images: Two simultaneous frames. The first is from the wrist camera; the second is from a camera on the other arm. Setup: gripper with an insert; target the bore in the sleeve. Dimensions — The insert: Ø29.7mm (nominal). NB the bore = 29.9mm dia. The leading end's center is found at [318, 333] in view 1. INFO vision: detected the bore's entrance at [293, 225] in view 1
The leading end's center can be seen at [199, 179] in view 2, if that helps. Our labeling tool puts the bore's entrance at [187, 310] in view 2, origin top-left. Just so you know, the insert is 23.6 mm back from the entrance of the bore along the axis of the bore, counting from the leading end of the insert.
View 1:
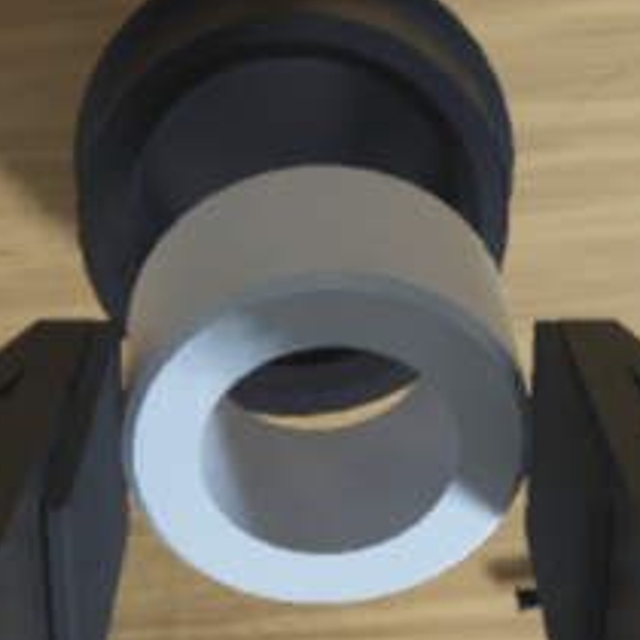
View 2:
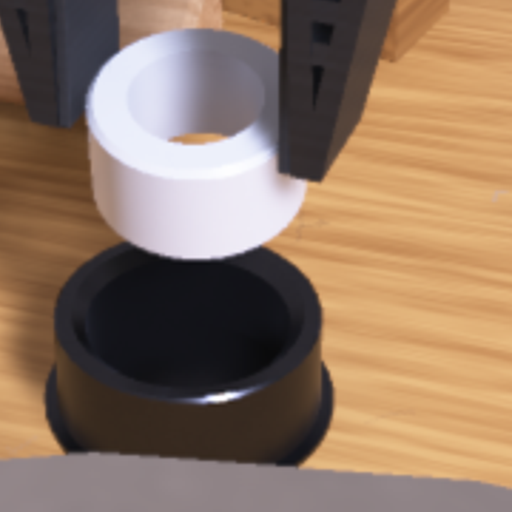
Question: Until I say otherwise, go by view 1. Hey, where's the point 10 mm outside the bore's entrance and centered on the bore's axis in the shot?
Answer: [292, 266]

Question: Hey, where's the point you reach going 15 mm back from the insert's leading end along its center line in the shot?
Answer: [328, 447]

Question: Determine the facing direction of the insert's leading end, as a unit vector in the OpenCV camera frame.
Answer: [-0.05, -0.56, 0.82]

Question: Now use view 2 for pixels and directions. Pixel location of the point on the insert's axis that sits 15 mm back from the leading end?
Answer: [195, 100]

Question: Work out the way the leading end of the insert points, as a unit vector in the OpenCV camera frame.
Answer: [0.06, 0.77, 0.63]

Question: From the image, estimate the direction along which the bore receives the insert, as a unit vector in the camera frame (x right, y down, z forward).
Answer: [0.03, 0.87, 0.49]

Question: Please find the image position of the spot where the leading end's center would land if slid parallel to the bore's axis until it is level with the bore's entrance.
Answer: [200, 314]

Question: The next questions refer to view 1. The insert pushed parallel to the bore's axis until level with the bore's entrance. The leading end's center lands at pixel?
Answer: [316, 226]

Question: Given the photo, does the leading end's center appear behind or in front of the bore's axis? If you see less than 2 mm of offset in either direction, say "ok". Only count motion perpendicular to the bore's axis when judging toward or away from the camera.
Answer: ok

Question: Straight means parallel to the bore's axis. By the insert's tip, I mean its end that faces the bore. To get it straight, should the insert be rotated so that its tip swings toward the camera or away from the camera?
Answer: Away from the camera

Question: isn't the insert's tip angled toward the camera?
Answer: yes

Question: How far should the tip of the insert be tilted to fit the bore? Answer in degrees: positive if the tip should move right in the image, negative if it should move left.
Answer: +3°

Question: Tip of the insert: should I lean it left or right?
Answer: Right.

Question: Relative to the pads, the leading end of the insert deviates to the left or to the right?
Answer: Left

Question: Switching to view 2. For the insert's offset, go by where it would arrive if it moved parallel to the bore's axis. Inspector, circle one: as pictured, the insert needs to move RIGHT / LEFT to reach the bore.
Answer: Left

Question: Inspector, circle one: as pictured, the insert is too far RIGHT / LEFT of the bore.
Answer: Right
